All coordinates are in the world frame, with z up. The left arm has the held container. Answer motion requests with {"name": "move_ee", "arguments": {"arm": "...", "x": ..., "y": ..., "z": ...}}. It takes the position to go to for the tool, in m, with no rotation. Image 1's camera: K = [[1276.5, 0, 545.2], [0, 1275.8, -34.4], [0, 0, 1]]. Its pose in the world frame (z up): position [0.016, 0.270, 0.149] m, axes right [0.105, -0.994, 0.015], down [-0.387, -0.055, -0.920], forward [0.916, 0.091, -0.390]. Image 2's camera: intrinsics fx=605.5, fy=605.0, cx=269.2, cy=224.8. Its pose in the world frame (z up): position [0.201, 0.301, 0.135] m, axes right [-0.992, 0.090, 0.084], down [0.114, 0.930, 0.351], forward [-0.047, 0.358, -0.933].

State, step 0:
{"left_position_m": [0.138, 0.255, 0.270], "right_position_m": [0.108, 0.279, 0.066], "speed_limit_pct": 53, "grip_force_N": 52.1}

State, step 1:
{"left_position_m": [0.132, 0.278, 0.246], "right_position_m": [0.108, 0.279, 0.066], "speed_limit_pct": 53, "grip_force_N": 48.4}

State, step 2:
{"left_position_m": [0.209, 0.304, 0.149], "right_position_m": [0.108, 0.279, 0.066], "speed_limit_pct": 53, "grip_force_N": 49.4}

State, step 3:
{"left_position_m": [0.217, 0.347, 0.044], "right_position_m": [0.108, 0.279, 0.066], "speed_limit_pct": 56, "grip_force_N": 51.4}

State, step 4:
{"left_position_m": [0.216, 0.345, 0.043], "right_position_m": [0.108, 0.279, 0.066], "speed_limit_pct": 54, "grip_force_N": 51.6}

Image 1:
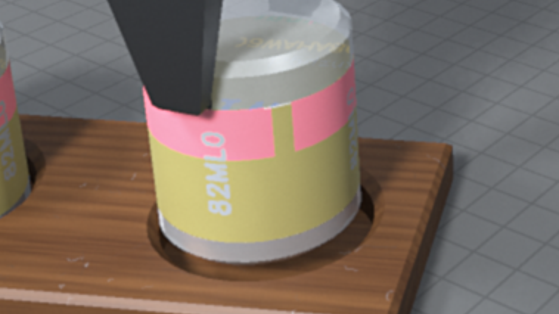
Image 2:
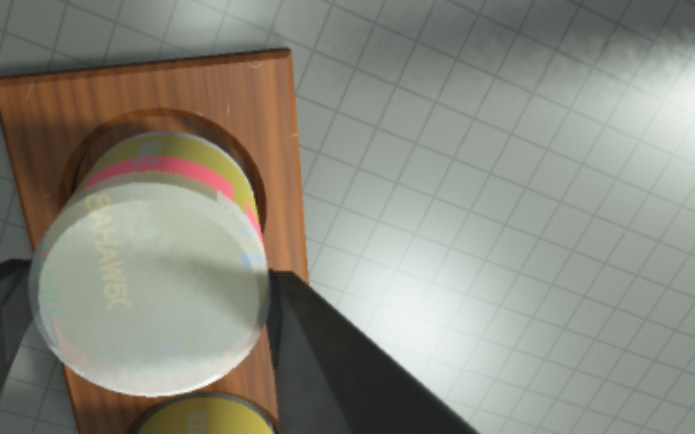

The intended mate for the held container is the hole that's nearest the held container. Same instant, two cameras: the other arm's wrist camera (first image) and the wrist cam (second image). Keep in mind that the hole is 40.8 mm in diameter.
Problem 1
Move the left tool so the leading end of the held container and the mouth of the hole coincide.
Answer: {"name": "move_ee", "arguments": {"arm": "left", "x": 0.217, "y": 0.344, "z": 0.043}}
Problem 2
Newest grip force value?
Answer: 51.6 N
